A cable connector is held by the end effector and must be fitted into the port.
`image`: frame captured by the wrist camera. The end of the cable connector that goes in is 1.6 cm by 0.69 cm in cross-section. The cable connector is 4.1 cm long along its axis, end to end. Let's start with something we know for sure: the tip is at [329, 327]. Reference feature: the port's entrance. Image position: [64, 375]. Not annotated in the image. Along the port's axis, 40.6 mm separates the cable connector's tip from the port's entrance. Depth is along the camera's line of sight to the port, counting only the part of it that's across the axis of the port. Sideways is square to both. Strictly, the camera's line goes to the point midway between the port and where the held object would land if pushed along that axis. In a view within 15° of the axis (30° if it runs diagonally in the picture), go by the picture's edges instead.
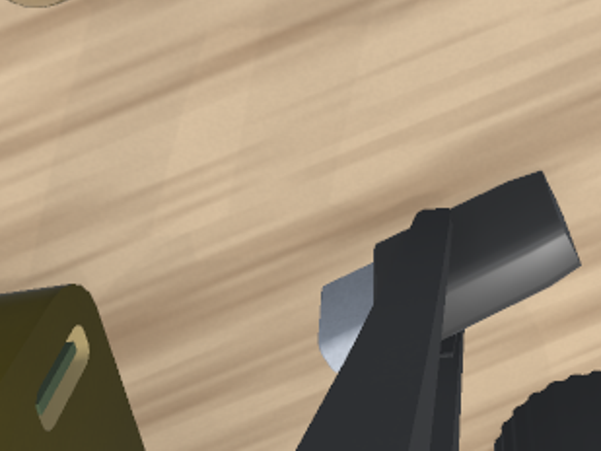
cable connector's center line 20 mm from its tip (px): [443, 272]
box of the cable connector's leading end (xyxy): [317, 287, 339, 372]
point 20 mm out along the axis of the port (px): [198, 354]
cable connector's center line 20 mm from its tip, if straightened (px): [453, 308]
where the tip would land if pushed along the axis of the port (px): [61, 369]
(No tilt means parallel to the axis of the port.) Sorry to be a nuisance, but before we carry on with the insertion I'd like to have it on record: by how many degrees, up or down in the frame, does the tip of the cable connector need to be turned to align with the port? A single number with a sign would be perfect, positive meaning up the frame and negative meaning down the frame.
+16.7°
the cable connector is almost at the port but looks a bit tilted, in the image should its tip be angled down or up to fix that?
its tip should be angled up.
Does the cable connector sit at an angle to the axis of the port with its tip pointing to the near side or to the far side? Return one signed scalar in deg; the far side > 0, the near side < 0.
7.1
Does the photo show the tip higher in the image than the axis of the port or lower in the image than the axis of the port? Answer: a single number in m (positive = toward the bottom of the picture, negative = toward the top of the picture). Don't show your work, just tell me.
-0.0010
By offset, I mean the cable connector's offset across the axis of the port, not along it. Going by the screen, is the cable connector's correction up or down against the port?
The correction is down on the screen.
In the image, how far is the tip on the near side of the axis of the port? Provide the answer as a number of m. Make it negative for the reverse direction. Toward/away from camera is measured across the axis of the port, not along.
0.0008
